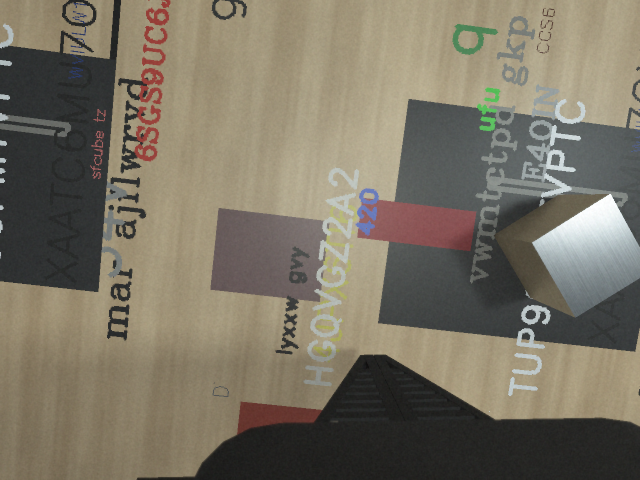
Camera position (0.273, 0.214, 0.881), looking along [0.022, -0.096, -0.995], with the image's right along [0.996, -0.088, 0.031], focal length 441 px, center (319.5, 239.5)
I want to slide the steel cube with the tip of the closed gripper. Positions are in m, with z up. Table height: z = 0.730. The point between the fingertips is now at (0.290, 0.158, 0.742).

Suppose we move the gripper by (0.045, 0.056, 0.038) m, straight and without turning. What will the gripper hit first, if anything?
Nothing

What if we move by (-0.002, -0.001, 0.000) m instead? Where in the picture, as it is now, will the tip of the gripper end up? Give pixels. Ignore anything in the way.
(367, 366)
